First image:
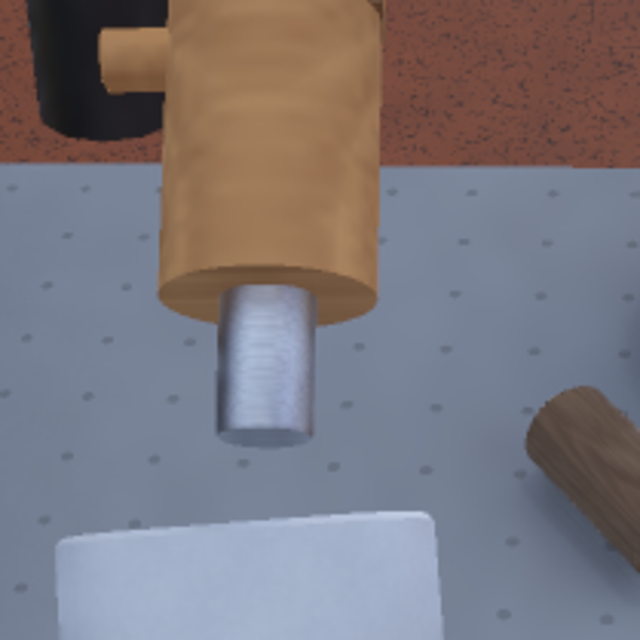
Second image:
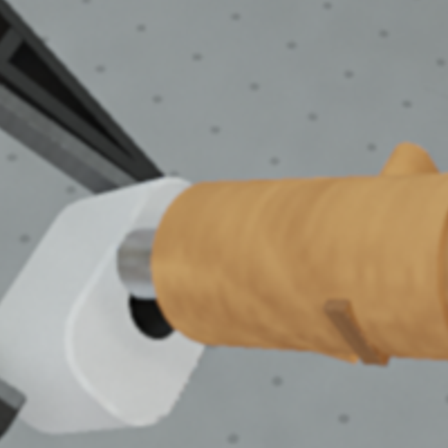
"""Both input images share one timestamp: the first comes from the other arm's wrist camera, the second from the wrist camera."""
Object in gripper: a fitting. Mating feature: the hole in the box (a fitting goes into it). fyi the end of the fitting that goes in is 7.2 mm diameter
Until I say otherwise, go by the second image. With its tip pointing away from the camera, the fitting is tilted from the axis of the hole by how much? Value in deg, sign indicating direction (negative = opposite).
-1
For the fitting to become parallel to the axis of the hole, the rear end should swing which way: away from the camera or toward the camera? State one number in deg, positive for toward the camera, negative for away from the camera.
1
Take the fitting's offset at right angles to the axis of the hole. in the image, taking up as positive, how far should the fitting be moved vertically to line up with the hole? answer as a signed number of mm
-4.8 mm
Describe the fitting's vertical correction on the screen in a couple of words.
Move it down
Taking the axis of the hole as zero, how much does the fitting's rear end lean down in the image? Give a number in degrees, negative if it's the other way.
8
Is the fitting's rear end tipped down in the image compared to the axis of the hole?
yes
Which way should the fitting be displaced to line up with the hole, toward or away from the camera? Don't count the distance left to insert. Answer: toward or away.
away
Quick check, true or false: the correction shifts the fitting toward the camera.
False
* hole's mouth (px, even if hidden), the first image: [262, 527]
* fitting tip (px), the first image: [264, 437]
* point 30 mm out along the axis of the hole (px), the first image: [235, 142]
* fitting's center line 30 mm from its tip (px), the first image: [273, 51]
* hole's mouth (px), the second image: [155, 306]
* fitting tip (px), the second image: [141, 262]
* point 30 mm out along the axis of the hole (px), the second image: [357, 271]
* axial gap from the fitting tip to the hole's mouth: 6.0 mm
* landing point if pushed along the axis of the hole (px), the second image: [105, 269]
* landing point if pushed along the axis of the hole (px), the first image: [270, 519]
